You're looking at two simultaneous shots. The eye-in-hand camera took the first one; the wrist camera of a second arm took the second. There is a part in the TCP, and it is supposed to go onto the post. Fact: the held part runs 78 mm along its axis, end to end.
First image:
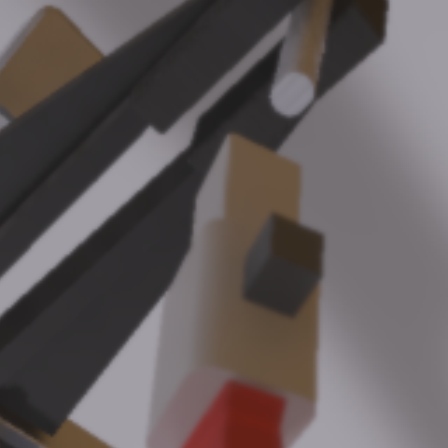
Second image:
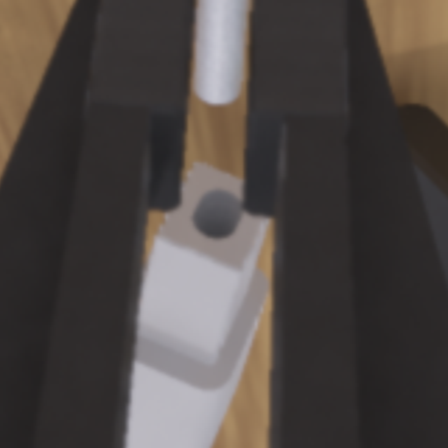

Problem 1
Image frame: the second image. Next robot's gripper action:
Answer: Tilt the part's back end 7° right, pivoting on its leading end. Twist it 16° clockwise, as seen from its back end. Shift the part 1 mm left and 4 mm to the far side. Then guide it straight on.
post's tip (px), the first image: (292, 94)
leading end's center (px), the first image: (248, 182)
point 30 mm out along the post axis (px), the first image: (257, 247)
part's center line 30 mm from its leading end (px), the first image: (232, 378)
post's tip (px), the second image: (218, 80)
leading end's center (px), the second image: (218, 213)
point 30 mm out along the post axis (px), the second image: (207, 266)
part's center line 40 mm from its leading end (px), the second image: (161, 417)
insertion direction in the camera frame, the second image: [0.06, -0.75, -0.66]
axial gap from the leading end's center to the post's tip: 15 mm
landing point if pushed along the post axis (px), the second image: (224, 111)
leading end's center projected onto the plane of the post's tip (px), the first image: (266, 108)
